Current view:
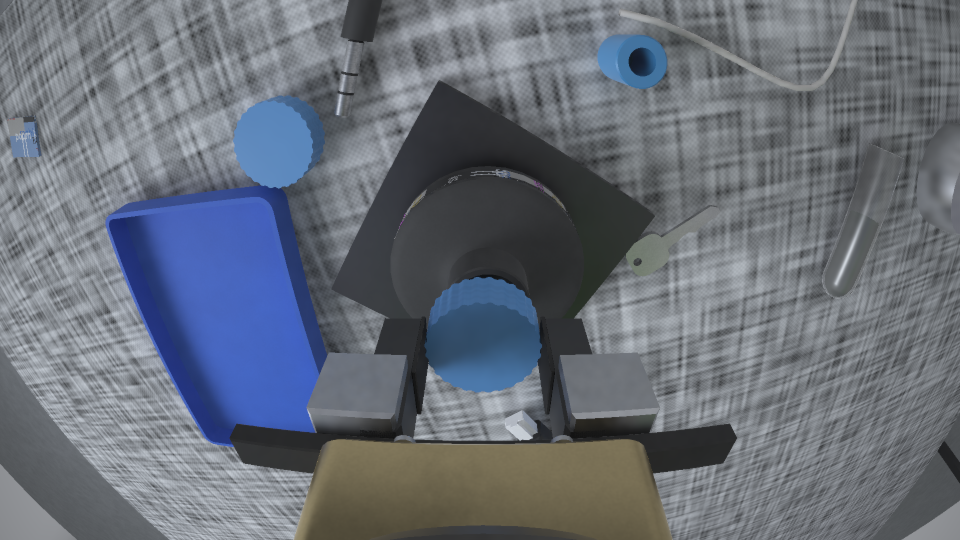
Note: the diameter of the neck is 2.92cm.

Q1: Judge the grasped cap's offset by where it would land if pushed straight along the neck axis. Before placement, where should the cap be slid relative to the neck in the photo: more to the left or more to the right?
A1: It should be slid more to the right.
